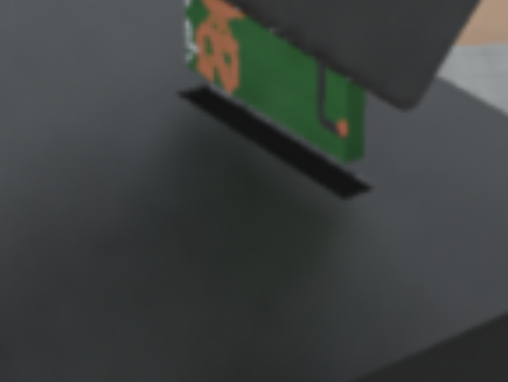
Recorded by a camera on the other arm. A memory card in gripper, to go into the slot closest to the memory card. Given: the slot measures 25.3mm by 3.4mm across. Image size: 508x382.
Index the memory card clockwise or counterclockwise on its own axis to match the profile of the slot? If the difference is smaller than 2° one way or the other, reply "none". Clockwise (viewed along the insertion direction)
none
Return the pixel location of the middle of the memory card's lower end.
(272,111)
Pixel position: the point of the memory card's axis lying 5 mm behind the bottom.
(272,62)
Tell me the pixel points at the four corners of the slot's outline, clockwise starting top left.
(178,93), (208,83), (375,187), (344,198)
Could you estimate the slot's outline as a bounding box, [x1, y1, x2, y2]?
[178, 83, 375, 198]
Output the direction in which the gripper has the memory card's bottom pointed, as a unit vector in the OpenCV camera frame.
[-0.04, 0.92, 0.40]
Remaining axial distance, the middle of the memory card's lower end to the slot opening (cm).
0.25 cm
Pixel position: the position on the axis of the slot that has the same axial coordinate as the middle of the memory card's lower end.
(273,114)
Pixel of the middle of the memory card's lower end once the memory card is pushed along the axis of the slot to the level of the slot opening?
(272,135)
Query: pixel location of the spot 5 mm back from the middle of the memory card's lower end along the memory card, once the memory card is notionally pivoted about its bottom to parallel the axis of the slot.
(272,62)
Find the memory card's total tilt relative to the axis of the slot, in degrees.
0
